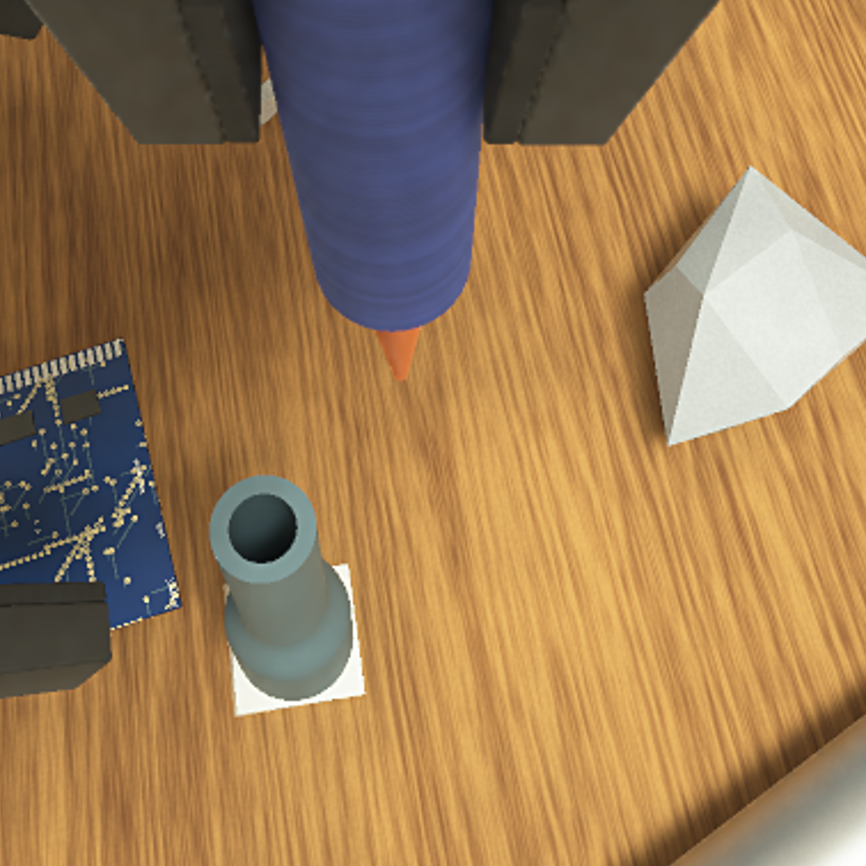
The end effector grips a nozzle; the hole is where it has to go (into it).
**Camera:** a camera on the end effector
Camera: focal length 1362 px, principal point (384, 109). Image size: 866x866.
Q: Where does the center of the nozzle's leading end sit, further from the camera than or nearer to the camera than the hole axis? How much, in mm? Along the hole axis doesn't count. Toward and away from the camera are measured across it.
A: Further, 10.7 mm
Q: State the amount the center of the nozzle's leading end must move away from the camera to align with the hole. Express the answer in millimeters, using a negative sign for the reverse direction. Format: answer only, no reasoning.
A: -10.7
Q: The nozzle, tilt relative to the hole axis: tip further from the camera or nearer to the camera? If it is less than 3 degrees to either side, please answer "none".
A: Further
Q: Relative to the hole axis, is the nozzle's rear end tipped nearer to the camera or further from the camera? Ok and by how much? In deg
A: Nearer, 5 degrees
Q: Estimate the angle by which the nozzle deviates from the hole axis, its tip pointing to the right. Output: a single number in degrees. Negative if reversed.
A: 2
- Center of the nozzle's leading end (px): (400, 374)
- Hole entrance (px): (262, 528)
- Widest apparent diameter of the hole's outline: 71 px
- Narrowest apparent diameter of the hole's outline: 67 px
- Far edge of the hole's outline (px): (260, 494)
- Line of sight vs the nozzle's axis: 15 degrees
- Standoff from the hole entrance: 25.4 mm
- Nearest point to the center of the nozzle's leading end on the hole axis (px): (247, 475)
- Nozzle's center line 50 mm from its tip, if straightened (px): (406, 194)
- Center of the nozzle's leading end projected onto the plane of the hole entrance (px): (398, 436)
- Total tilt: 6 degrees
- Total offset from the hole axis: 23.4 mm
